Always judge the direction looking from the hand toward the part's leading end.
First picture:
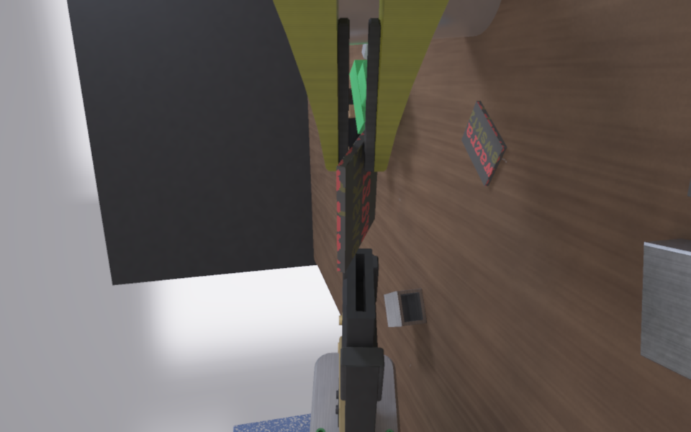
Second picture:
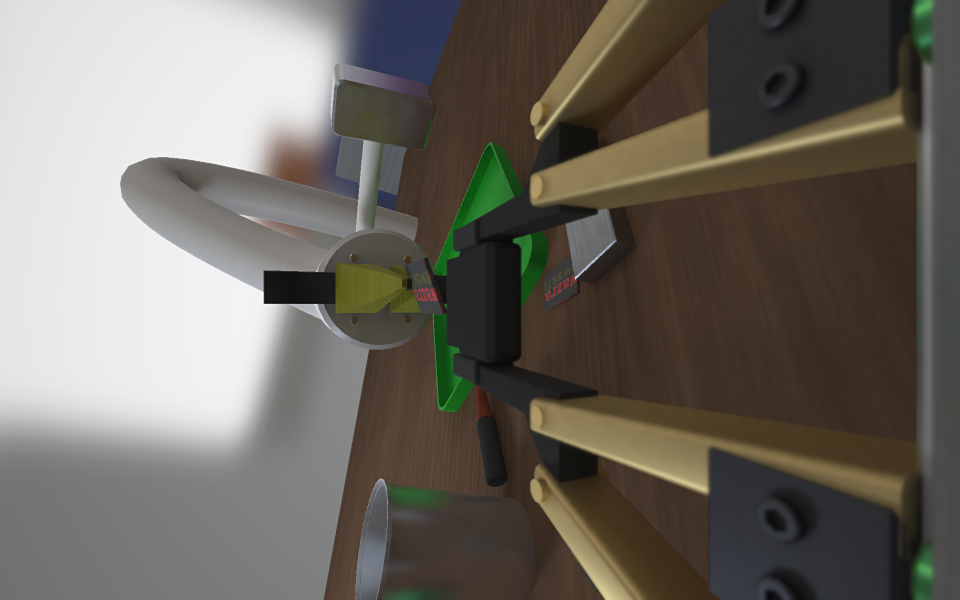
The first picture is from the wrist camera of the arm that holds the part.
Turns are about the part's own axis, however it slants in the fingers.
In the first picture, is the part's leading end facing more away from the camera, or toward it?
away
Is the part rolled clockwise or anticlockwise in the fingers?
clockwise
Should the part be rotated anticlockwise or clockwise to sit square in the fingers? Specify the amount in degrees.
anticlockwise, 21°
